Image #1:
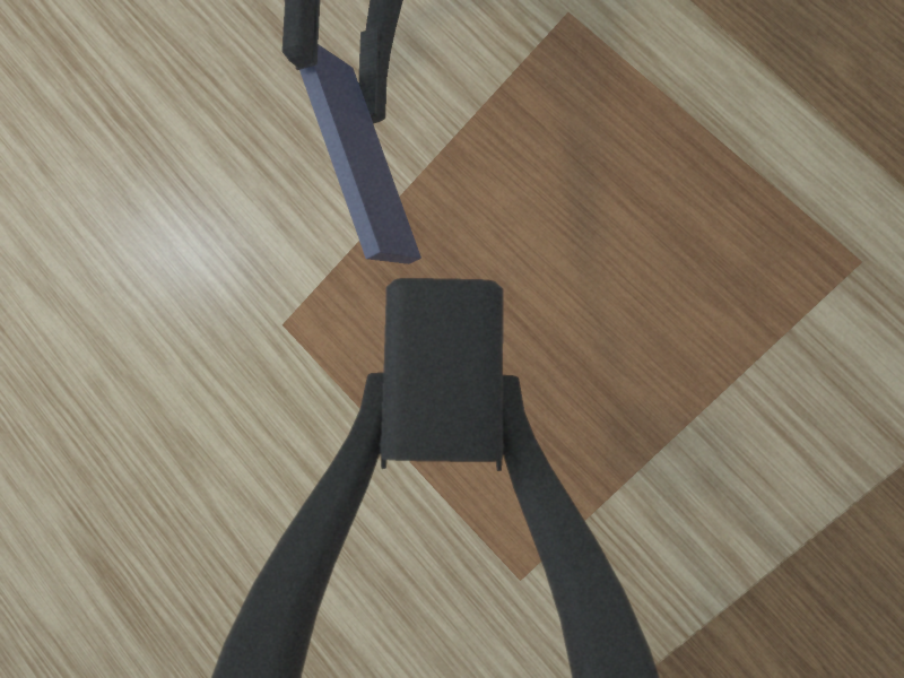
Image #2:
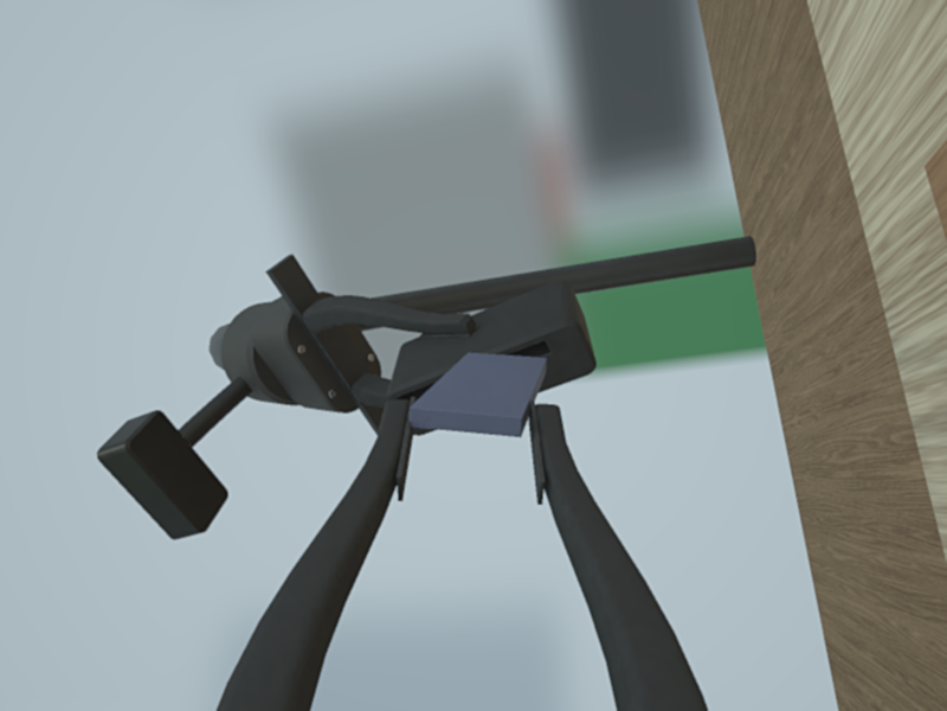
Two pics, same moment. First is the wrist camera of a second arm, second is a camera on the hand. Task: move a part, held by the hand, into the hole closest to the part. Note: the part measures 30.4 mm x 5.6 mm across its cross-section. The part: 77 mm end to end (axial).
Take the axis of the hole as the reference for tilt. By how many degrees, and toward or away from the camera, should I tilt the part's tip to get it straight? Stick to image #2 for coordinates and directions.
19 degrees, toward the camera.
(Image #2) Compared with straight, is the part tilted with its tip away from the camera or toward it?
It's tilted with its tip away from the camera.
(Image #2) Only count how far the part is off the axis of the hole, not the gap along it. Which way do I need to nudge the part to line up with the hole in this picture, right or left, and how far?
Right, 3 mm
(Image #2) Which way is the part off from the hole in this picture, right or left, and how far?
Left, 3 mm
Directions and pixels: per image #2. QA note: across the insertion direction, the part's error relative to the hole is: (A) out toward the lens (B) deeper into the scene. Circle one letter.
A
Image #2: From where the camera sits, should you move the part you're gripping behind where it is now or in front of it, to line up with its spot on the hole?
Behind
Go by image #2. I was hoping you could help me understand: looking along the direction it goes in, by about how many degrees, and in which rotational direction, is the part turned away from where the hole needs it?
25° clockwise
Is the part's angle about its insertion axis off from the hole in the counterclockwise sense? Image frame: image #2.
No.
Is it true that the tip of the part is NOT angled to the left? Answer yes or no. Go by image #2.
yes
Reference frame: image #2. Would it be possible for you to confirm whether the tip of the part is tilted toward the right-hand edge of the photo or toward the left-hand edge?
It is tilted toward the right-hand edge.
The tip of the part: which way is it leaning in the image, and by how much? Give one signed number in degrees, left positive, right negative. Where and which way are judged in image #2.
-8°
